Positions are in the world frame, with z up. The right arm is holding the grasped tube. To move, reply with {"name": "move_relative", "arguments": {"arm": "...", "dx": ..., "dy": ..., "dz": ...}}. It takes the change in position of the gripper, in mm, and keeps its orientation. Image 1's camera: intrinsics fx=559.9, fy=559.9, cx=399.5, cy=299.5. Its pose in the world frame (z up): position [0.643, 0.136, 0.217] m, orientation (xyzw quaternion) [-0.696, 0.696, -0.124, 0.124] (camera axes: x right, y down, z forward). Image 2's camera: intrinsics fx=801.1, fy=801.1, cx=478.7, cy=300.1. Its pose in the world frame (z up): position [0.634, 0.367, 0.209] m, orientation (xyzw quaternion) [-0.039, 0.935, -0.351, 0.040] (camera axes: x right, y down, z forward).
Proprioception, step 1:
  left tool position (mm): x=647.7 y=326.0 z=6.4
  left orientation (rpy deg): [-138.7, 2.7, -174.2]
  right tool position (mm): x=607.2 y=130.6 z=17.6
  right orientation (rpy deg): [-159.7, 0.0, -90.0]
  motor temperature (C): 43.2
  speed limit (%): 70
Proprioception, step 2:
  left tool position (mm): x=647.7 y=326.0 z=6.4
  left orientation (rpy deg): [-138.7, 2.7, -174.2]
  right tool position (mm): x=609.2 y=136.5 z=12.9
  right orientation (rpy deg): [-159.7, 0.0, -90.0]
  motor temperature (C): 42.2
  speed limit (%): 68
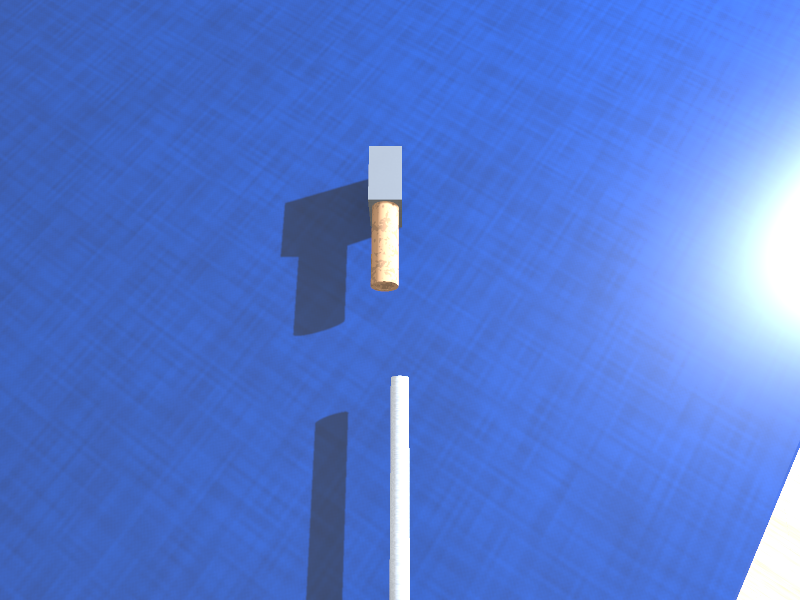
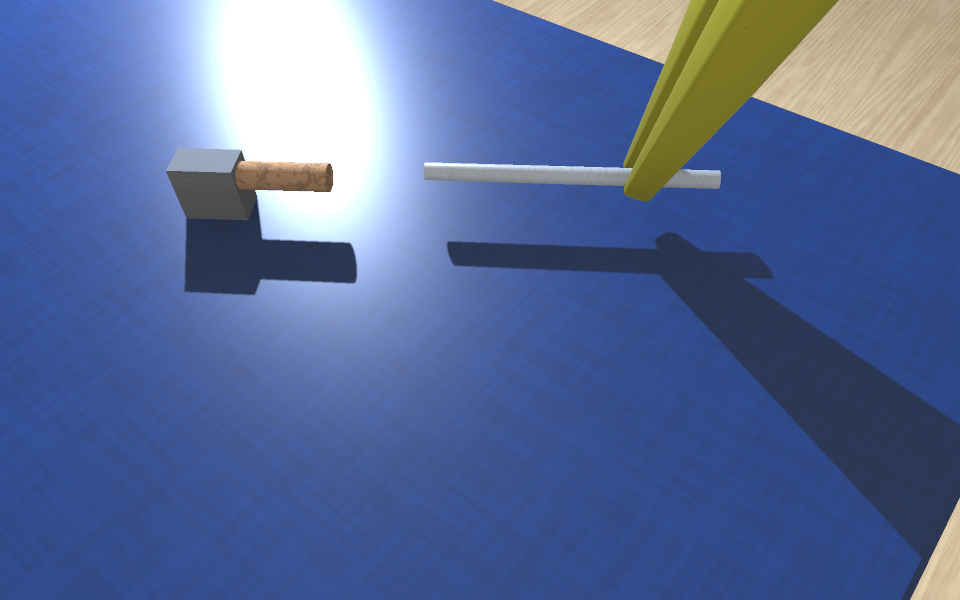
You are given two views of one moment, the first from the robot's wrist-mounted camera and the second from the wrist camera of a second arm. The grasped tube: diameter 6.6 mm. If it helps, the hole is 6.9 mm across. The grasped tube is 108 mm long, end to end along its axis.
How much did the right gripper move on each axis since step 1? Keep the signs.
x=2.0 y=5.9 z=-4.7
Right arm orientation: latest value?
[-159.7, 0.0, -90.0]
